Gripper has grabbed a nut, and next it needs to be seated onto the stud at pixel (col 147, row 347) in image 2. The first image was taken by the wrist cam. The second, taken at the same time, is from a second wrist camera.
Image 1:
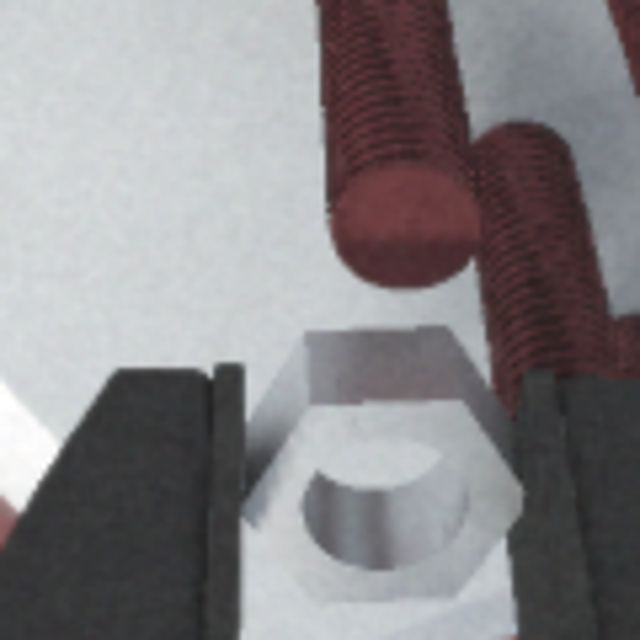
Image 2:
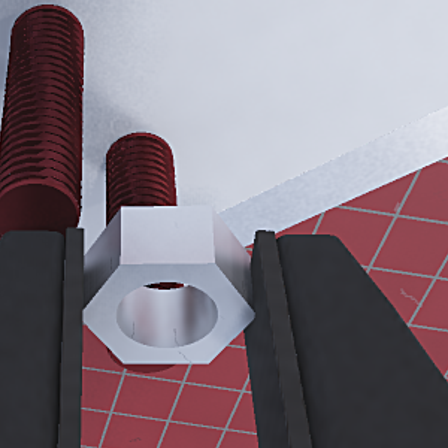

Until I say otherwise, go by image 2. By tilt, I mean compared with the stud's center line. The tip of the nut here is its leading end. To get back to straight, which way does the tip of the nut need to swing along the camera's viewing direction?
Away from the camera

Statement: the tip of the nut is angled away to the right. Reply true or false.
true

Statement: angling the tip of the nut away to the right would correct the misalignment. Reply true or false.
false

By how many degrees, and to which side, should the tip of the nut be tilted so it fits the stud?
2° to the left

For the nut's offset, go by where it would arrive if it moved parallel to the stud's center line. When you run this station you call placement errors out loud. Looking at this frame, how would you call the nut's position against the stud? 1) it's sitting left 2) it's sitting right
2

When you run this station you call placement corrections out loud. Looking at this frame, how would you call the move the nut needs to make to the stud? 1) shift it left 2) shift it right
1

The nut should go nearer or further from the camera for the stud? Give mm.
Further, 15.0 mm.
